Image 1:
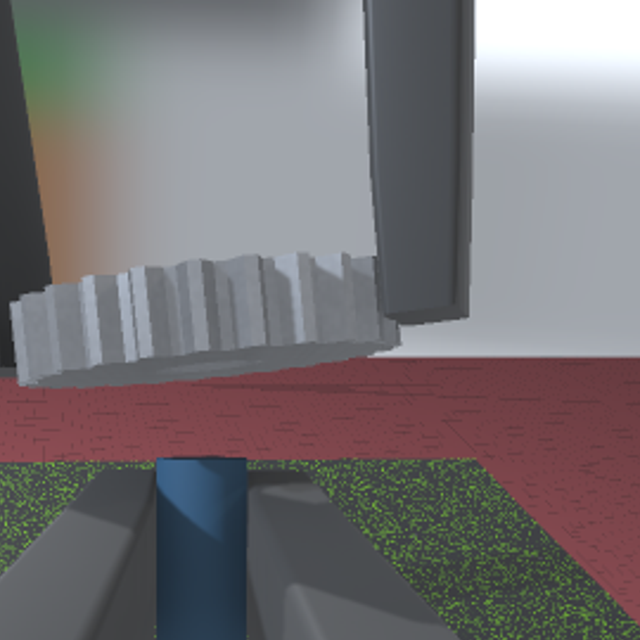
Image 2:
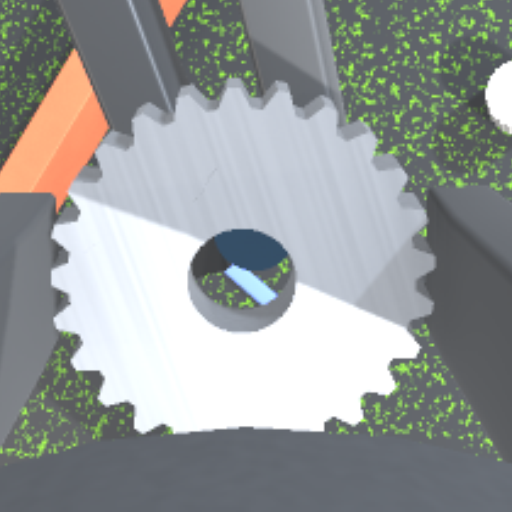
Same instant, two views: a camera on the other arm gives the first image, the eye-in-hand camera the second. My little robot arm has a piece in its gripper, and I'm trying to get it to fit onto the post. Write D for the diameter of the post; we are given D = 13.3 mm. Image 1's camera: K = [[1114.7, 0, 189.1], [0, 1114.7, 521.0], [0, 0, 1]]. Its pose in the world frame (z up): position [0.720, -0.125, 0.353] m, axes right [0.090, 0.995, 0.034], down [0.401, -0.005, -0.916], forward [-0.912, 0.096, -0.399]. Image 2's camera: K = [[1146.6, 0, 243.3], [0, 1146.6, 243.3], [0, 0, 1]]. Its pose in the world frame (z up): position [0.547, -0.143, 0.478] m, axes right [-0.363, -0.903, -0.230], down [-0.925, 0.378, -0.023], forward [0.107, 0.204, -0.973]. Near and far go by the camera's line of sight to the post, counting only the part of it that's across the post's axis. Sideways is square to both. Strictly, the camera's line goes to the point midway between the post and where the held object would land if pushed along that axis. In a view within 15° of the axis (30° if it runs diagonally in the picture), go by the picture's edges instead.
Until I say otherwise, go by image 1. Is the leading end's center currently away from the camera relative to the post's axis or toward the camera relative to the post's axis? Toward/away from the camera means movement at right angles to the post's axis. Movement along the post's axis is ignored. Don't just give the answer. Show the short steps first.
Image 1: leading end at (208, 366), post at (202, 458)
Image 2: leading end at (241, 260), post at (254, 231)
Let g be the gap along the axis, d the offset away from image 1's camera, and s the offset to the right in image 1
s ≈ 0.9 mm
In image 1 it looks 13.3 mm out along the axis: 1.0 g + 0.04 d = 13.3
In image 2 it looks 4.7 mm out along the axis: 0.27 g + 0.75 d + 0.6 s = 4.7
Solving: g = 13.3 mm, d = 0.8 mm
Answer: Away
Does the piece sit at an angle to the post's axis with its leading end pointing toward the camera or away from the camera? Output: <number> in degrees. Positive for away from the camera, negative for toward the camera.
-2
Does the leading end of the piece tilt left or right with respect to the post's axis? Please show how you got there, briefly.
Leading end at (208, 366)
10 mm back along its center line: (201, 297)
If it were straight, that would be at (209, 297)
The difference has a component of 7.3 px left
At about 6.91 px/mm, that's 7.3 / 6.91 = 1.1 mm
Its back end leans asin(1.1 / 10) = 6° that way, so its leading end points right
Answer: Right
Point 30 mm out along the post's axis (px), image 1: (203, 248)
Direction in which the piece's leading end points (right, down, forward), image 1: [0.10, 0.99, 0.06]
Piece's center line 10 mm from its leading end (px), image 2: (241, 279)
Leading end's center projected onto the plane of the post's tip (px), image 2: (250, 237)
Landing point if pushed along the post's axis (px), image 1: (208, 458)
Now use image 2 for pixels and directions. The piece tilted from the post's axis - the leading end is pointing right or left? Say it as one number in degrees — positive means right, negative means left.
-6
